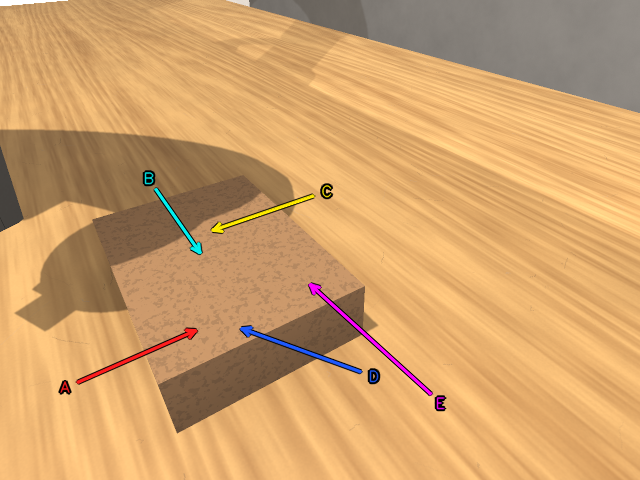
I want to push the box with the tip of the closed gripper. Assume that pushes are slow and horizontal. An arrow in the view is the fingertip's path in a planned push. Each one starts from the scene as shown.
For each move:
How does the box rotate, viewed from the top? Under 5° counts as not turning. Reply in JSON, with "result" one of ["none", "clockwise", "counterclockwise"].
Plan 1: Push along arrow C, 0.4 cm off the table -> {"result": "counterclockwise"}
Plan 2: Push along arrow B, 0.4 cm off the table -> {"result": "none"}
